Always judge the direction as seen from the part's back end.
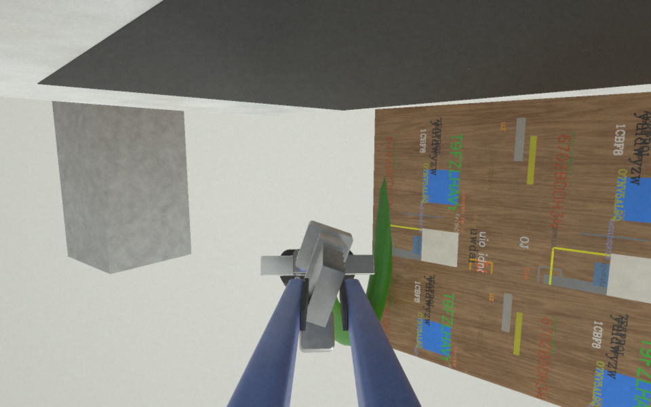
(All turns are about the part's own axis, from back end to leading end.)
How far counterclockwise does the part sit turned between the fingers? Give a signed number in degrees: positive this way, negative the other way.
-19.2

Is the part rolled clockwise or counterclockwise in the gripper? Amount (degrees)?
19.2 degrees clockwise
